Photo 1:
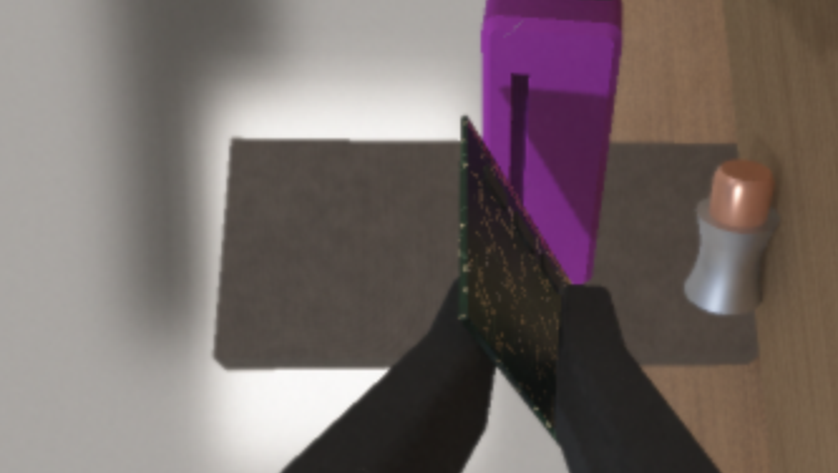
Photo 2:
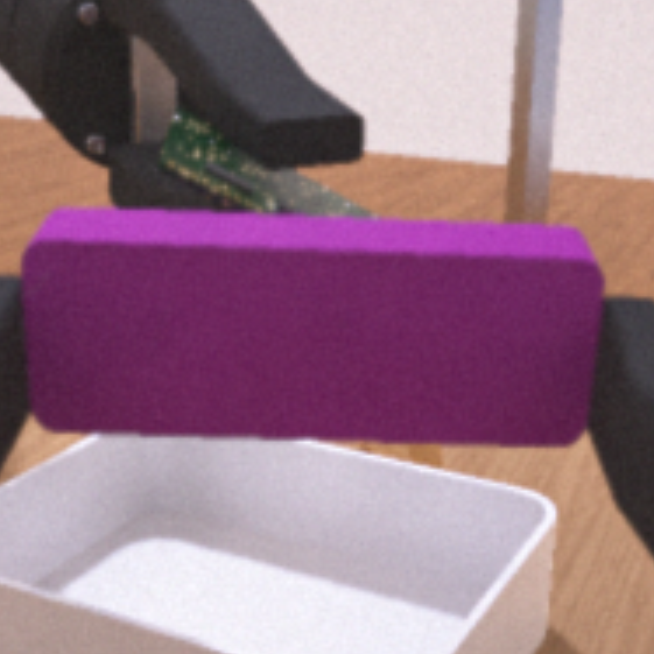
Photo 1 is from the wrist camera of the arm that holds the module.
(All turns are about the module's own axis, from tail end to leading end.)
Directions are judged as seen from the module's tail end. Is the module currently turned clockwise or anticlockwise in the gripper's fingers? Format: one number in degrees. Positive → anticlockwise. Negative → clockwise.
28

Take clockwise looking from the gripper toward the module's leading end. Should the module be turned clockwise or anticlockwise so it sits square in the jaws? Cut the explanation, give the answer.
Clockwise

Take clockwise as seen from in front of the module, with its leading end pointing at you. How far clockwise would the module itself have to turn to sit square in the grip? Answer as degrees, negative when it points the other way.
-28
